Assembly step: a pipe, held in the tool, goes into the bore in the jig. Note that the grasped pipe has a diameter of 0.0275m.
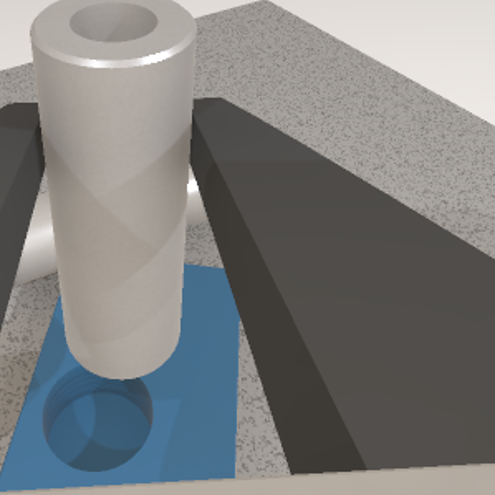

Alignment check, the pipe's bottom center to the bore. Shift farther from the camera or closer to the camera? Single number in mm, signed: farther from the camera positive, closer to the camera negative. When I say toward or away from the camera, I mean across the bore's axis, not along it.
-4

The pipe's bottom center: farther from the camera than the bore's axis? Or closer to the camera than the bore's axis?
Farther

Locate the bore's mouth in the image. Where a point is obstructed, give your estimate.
(97, 412)

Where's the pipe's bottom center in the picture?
(122, 325)

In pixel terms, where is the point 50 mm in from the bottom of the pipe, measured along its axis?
(118, 165)

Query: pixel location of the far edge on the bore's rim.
(96, 361)

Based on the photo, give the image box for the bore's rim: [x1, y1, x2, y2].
[42, 361, 153, 471]

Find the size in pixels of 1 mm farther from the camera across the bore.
3.8

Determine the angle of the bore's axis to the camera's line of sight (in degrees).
29 deg

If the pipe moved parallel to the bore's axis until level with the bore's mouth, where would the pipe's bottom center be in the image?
(124, 393)
